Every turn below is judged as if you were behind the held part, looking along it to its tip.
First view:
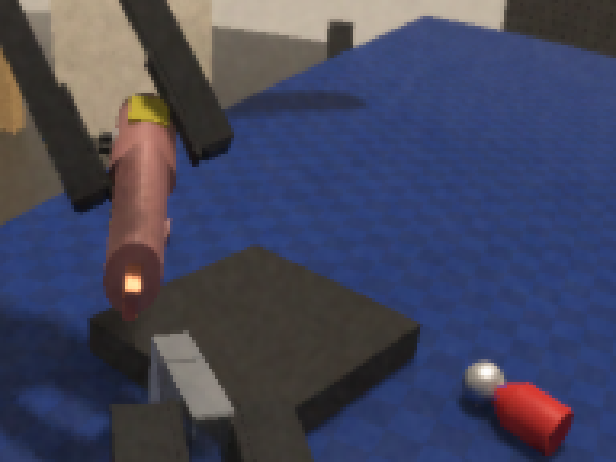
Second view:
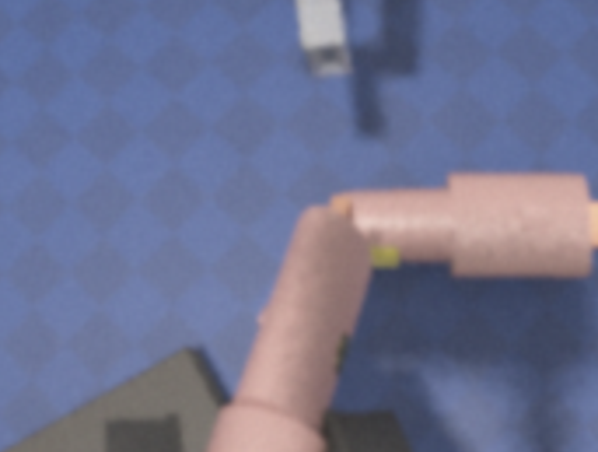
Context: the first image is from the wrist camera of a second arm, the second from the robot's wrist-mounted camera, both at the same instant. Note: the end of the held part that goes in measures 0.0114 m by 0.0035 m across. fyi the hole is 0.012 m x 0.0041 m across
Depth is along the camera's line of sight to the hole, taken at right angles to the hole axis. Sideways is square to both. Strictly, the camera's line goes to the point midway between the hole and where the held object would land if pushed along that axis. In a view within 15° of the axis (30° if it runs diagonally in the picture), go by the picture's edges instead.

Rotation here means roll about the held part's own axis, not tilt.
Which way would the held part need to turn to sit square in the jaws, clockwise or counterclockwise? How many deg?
Clockwise, 19.6 degrees
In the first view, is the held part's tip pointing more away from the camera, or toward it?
Toward
